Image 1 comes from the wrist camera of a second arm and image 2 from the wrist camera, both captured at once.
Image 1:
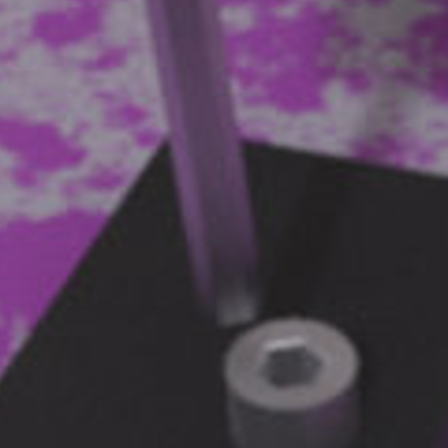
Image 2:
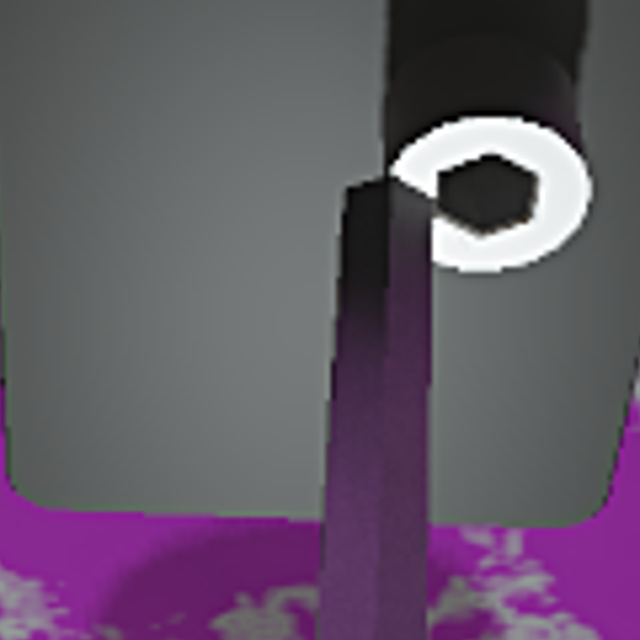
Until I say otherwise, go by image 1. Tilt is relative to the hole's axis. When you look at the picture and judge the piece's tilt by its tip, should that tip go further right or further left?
The tip should go further left.

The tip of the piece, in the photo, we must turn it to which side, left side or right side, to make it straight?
left

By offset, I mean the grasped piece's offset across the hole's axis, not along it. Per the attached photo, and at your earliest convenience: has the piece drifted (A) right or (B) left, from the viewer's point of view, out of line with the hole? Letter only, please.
B

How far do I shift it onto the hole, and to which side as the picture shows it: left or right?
5.5 mm to the right

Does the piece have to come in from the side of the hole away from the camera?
Yes
